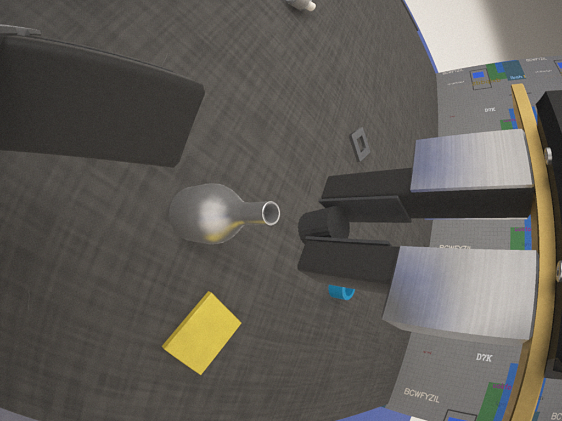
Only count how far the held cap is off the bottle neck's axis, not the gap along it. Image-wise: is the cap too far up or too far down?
Too far down

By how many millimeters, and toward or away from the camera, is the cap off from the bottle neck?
8 mm away from the camera.

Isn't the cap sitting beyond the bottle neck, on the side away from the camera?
Yes

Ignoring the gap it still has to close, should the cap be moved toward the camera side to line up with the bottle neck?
Yes

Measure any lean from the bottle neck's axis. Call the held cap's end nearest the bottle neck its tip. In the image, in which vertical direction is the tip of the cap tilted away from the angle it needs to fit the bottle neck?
Down

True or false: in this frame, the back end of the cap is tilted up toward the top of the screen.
True

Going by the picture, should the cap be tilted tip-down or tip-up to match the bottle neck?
tip-up
